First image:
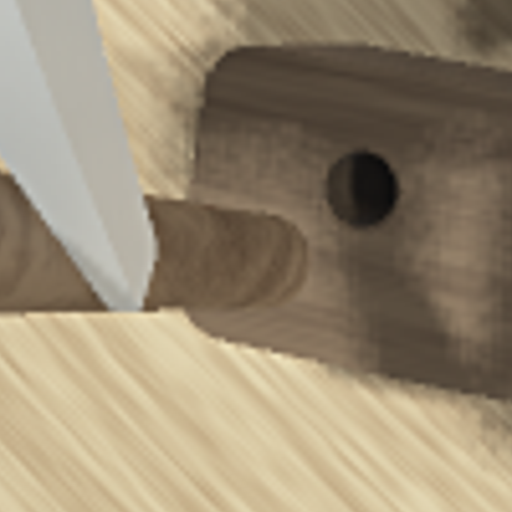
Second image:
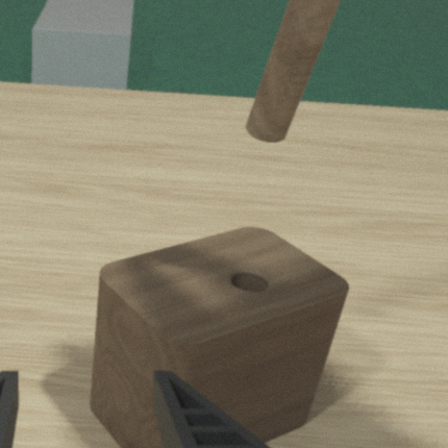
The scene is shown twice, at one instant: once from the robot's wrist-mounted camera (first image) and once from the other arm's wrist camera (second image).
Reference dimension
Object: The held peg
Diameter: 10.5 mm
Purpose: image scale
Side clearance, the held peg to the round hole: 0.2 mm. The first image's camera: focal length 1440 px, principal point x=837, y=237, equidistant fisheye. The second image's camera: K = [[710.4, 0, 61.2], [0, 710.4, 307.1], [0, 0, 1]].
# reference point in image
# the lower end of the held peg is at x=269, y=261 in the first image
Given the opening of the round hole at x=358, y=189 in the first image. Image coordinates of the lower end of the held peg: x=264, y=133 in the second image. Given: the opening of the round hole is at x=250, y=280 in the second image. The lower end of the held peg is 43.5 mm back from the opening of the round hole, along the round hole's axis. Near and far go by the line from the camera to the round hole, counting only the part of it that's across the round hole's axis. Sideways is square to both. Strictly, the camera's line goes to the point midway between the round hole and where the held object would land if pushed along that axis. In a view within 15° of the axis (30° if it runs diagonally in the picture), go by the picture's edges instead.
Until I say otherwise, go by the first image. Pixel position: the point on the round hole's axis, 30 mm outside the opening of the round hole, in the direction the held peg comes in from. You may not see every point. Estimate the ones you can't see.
x=288, y=215

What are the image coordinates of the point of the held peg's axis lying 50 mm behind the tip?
x=57, y=246

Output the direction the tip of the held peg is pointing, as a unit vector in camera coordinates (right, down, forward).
[-0.04, 0.04, 1.00]

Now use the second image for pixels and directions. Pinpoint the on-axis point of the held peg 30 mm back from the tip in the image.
x=308, y=15

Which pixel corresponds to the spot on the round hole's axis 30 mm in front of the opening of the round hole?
x=271, y=184

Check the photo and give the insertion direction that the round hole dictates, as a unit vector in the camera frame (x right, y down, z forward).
[-0.03, 0.82, 0.57]

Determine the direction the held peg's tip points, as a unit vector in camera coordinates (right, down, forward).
[-0.14, 0.72, 0.68]

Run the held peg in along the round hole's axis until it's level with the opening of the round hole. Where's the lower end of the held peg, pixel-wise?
x=235, y=277

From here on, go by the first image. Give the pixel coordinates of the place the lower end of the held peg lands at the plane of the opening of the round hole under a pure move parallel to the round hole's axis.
x=375, y=215

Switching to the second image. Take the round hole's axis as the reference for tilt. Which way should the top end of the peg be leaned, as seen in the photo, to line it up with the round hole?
Left

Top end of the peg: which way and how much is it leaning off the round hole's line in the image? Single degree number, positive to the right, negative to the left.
8.3°

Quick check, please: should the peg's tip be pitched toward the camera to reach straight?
Yes

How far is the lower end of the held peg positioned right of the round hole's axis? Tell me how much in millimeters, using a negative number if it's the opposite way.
-4.3

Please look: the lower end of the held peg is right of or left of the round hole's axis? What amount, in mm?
left, 4.3 mm

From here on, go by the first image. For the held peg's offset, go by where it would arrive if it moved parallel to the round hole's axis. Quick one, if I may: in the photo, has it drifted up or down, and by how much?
Down, 4.2 mm

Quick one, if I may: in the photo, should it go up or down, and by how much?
Up, 4.2 mm
